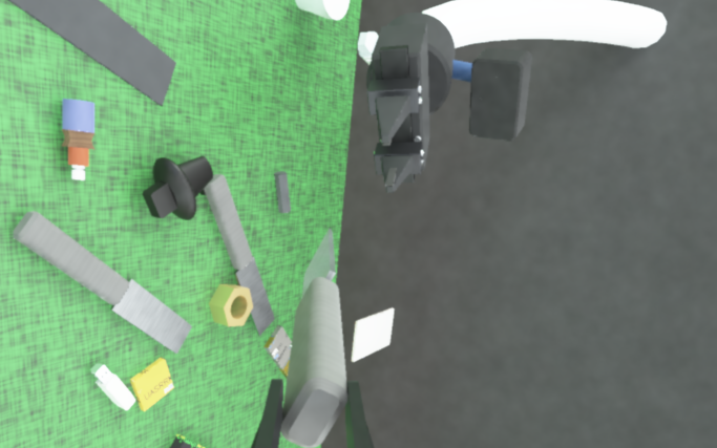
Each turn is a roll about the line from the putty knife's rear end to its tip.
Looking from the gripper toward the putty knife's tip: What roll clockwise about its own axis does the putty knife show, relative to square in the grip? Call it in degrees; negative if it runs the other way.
+26.2
